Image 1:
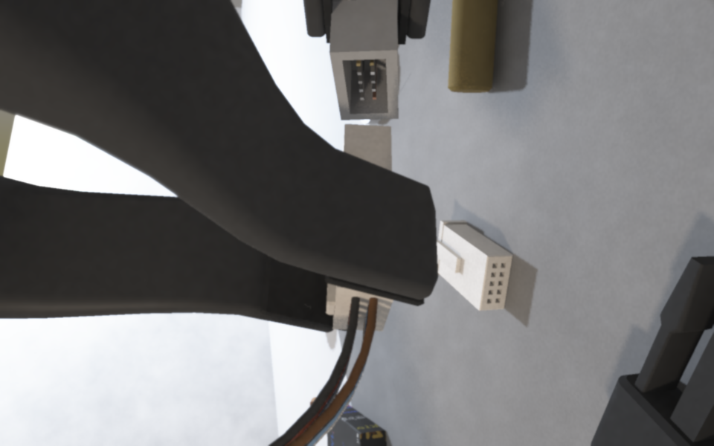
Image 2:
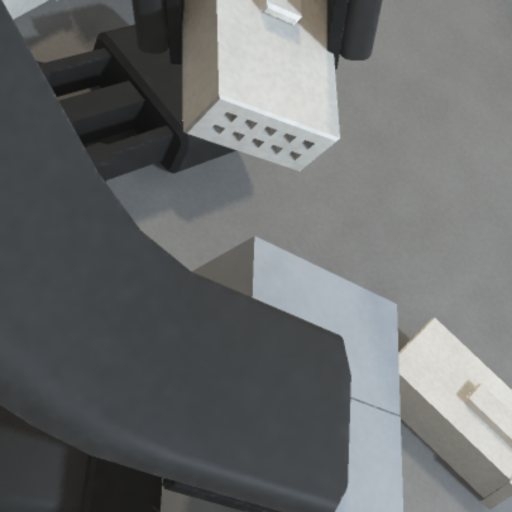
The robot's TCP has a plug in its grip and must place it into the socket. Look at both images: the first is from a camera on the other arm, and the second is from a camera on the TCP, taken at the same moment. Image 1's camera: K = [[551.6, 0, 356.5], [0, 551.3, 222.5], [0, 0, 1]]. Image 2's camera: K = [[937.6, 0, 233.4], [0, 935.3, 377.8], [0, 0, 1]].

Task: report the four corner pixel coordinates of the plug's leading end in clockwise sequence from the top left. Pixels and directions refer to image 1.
(344, 122), (391, 125), (380, 179), (340, 177)
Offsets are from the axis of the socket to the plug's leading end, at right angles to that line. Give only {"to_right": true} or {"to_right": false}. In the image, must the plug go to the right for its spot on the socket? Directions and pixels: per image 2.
{"to_right": true}
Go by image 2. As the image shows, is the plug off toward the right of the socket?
No
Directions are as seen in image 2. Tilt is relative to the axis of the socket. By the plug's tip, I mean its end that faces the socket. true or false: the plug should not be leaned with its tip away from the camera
true
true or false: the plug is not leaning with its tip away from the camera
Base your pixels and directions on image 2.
false
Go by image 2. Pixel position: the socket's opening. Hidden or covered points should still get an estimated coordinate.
(288, 292)
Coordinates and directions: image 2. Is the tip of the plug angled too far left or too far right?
Too far right
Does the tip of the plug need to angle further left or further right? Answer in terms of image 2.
Further left
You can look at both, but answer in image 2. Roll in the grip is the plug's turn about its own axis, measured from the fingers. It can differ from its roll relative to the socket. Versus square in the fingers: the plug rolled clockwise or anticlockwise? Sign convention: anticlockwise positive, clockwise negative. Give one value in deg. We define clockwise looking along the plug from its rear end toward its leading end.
32
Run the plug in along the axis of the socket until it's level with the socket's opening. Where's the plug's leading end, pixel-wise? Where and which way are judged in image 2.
(257, 279)
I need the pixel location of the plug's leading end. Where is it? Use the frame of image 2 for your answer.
(262, 137)
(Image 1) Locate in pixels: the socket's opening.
(366, 88)
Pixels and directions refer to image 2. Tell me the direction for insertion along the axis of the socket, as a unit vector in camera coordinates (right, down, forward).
[-0.04, 0.93, -0.38]
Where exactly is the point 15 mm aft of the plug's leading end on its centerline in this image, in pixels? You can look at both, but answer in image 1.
(363, 228)
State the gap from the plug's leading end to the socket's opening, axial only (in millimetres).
17
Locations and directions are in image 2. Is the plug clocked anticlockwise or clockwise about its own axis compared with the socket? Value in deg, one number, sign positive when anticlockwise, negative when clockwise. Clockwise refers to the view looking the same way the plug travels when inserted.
-8
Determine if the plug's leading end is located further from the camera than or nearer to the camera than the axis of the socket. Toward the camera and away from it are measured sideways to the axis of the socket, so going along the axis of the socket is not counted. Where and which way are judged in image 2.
Nearer
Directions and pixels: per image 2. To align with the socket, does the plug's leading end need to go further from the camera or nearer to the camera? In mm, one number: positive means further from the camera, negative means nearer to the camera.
3
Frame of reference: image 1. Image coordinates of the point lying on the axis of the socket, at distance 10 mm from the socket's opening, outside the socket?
(365, 131)
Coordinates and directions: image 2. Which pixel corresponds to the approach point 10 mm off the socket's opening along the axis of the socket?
(290, 210)
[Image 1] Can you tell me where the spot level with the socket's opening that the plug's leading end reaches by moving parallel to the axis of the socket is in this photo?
(365, 73)
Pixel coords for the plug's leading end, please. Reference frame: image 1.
(364, 152)
